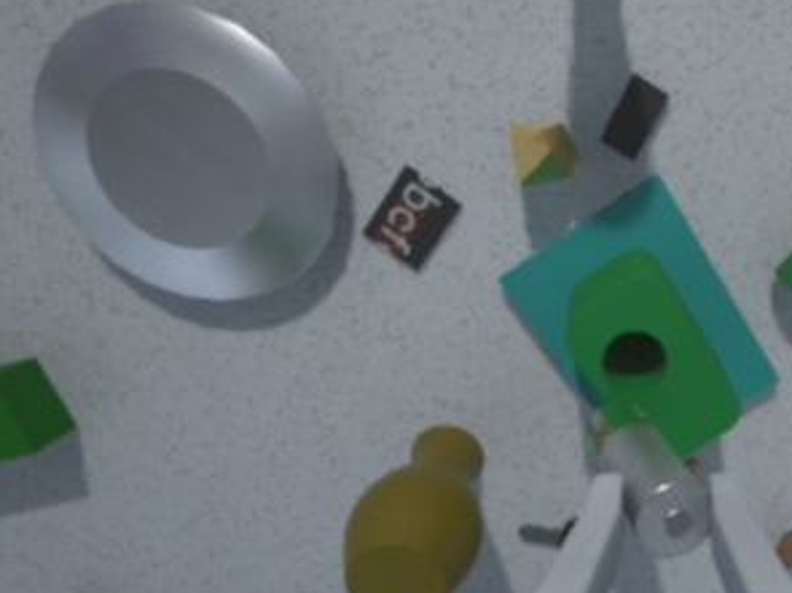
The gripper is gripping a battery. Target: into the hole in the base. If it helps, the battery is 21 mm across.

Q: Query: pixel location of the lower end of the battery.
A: (616, 429)

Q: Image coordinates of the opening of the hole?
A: (634, 362)

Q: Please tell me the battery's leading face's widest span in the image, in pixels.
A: 61

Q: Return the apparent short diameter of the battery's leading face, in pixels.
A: 56

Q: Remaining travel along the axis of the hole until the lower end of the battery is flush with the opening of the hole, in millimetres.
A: Unclear at this size: probably 0 to 17 mm. A closer look would help.

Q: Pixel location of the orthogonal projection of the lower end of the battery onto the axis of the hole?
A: (635, 368)

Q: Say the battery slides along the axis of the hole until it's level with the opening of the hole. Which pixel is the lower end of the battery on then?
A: (615, 422)

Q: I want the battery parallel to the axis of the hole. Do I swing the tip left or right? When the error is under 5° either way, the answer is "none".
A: Right

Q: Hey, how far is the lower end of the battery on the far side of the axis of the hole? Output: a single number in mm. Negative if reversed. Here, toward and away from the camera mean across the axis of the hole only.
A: 21.4

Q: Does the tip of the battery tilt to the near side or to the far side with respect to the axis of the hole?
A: Far side

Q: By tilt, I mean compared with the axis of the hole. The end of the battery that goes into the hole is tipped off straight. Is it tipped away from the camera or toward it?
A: away

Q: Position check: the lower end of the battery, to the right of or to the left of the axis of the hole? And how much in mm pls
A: 8.6 mm left

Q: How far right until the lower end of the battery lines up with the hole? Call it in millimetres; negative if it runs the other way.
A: 8.6
